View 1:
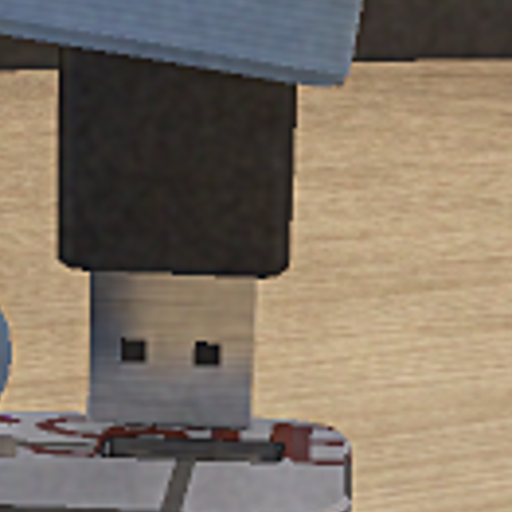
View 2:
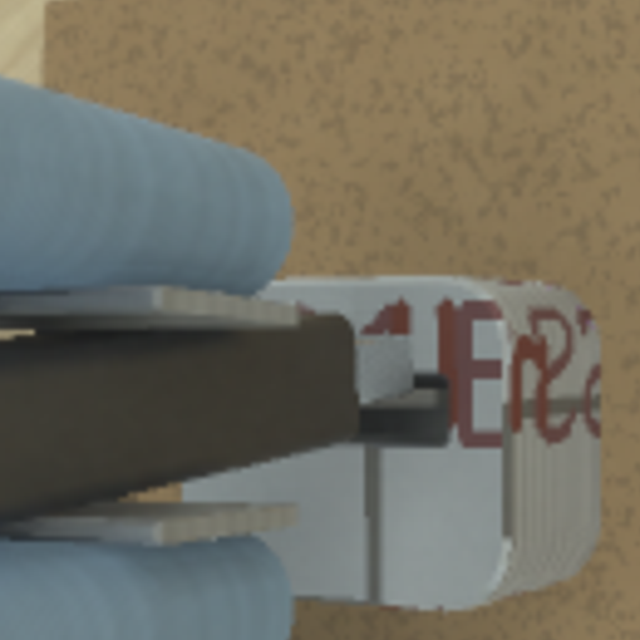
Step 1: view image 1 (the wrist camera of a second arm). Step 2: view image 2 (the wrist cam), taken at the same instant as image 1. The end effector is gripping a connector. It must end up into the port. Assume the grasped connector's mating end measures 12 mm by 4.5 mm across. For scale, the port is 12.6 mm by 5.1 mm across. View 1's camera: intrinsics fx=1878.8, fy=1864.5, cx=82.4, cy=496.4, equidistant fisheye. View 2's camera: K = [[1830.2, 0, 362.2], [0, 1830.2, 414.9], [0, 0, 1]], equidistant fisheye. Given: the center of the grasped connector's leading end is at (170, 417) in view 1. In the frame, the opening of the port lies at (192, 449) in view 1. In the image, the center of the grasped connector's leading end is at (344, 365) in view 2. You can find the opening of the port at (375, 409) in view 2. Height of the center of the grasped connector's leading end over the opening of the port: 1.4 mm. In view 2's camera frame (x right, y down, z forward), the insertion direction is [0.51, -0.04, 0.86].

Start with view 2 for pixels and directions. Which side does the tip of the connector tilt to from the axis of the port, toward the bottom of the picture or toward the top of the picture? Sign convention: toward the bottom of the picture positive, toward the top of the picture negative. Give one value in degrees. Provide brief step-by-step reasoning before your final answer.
Tip at (344, 365)
30 mm back along its center line: (108, 404)
If it were straight, that would be at (98, 371)
The difference has a component of 33.1 px toward the bottom of the picture
At about 15.9 px/mm, that's 33.1 / 15.9 = 2.1 mm
Its tail end leans asin(2.1 / 30) = 4° that way, so its tip points toward the top of the picture
So: -4

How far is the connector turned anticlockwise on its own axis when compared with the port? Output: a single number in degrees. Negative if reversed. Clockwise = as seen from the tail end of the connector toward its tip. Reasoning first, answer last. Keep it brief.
Across its tip, its midline runs from (343, 335) to (346, 394)
Matched to the port, that would run from (343, 335) to (345, 394)
So it's rolled about 1° anticlockwise
So: 1

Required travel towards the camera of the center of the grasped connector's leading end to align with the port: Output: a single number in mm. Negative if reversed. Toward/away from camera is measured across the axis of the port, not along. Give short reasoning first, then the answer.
View 2: tip at (344, 365), port at (375, 409)
View 1: tip at (170, 417), port at (192, 449)
Let g be the gap along the axis, d the offset away from view 2's camera, and s the offset downward in view 2
s ≈ -3.5 mm
In view 2 it looks 2.1 mm out along the axis: 0.5 g + 0.86 d + 0.02 s = 2.1
In view 1 it looks 2.3 mm out along the axis: 0.96 g + 0.01 d - 0.27 s = 2.3
Solving: g = 1.4 mm, d = 1.7 mm
So: 1.7

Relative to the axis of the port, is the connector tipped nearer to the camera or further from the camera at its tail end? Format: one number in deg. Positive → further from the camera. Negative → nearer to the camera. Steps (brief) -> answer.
Tip at (344, 365)
30 mm back along its center line: (108, 404)
If it were straight, that would be at (98, 371)
The difference has a component of 8.1 px nearer to the camera
At about 12.35 px/mm, that's 8.1 / 12.35 = 0.7 mm
Its tail end leans asin(0.7 / 30) = 1° that way, so its tip points further from the camera
So: -1

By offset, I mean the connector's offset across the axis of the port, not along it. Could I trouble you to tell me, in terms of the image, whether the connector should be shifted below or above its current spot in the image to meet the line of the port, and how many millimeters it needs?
Below, 3.5 mm

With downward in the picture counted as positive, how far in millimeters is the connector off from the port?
-3.5 mm

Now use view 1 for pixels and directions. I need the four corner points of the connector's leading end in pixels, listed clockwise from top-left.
(93, 404), (253, 412), (251, 431), (86, 423)

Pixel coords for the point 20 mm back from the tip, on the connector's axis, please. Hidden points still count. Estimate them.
(178, 150)

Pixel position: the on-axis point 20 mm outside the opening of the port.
(194, 173)

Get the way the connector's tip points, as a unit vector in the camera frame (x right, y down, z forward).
[-0.01, 0.93, 0.36]

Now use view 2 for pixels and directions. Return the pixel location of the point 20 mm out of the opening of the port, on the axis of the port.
(226, 419)

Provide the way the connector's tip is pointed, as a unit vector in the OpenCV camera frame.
[0.49, -0.11, 0.87]

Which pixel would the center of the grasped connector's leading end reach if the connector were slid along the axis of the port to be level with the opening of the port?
(354, 364)

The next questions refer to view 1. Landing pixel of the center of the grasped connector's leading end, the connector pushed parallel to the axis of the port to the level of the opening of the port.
(170, 436)

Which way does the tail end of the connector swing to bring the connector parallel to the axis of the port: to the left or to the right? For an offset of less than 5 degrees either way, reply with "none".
none

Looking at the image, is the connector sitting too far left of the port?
Yes
